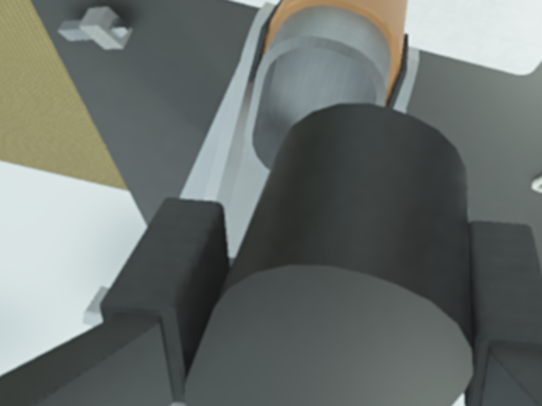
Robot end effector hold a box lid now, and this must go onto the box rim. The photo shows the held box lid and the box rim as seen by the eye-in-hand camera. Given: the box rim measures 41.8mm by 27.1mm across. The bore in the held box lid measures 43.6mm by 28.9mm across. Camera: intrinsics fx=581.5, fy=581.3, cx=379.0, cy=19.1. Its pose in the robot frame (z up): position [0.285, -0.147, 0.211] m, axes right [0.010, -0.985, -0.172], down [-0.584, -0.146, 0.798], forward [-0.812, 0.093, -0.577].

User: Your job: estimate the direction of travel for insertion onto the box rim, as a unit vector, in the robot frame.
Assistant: [-0.45, 0.05, -0.89]
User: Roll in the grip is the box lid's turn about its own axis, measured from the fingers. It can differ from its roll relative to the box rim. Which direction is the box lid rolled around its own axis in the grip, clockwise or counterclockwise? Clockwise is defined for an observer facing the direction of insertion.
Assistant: Clockwise
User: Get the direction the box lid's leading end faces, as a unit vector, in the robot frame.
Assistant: [-0.44, 0.04, -0.90]
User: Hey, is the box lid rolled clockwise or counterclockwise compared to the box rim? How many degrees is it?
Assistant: 6° clockwise
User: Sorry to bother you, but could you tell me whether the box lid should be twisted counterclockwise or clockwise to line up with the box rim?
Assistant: Counterclockwise
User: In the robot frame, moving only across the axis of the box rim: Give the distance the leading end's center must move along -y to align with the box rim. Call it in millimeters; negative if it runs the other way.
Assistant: -12.2
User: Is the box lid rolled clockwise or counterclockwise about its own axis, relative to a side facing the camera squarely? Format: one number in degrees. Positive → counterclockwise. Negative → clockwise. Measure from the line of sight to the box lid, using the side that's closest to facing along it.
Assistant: -11
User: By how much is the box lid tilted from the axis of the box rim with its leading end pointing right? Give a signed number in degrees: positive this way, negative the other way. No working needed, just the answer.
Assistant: 1
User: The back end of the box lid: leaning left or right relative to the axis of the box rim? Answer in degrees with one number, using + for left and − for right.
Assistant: 1
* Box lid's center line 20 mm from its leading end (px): [334, 310]
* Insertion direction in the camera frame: [0.10, -0.46, 0.88]
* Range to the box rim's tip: 12.7 cm
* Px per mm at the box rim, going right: 4.7
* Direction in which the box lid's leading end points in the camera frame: [0.11, -0.46, 0.88]
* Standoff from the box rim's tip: 22.4 mm
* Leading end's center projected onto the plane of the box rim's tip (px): [368, 130]
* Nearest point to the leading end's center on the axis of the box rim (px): [287, 198]
